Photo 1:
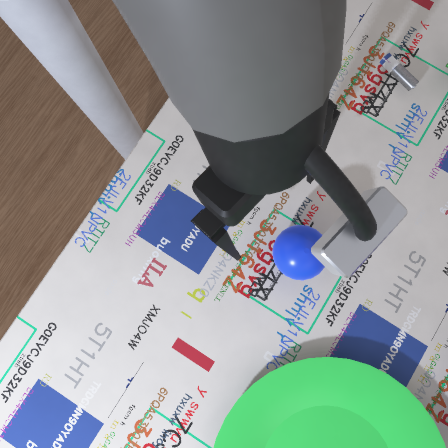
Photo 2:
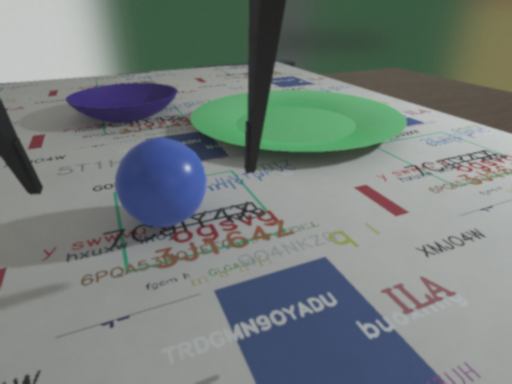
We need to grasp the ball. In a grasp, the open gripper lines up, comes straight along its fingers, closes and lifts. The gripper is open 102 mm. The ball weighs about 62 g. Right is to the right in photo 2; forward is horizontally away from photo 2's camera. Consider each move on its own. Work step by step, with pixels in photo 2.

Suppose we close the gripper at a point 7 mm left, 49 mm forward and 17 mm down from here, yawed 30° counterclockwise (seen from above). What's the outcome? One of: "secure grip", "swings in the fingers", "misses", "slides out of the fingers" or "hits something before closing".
Open fingertips: (83, 195) and (222, 150)
Their height above the table: 36 mm
Way in: clear.
The fingers overlap it by 23 mm from their tips.
Width at the pads: 55 mm
Once gripped, the pads press on it about 15° from head-on.
Weight: about 62 g
Center of mass: (162, 182)
The pads can hold that.
Answer: secure grip

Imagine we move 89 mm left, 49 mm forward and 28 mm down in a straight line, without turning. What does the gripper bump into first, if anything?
Path of the gripper's tip: (148, 180) to (44, 186)
Height above the table: 52 mm to 24 mm
After 40 mm, a finger hits the ball at (190, 171).
Answer: The ball

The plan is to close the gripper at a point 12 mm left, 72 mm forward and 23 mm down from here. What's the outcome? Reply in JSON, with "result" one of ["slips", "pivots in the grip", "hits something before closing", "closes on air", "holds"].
Open fingertips: (88, 171) and (231, 158)
Their height above the table: 29 mm
Way in: clear.
The fingers overlap it by 21 mm from their tips.
They meet a corner or a slope.
That's too steep for friction to hold.
Answer: {"result": "slips"}
